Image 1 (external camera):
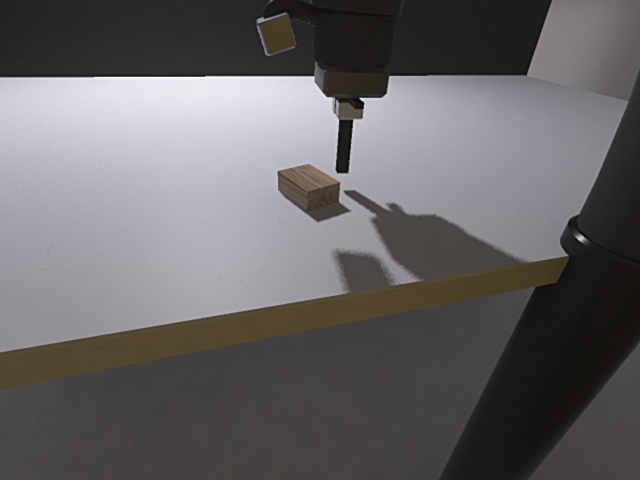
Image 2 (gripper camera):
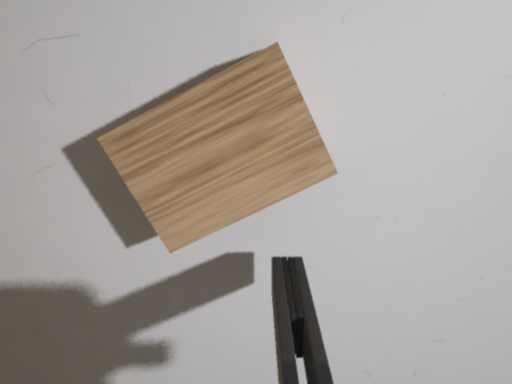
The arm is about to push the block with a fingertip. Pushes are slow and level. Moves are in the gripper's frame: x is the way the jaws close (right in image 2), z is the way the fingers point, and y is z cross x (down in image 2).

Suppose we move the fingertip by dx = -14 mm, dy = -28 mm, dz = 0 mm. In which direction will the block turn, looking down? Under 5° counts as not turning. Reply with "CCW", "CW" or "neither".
neither
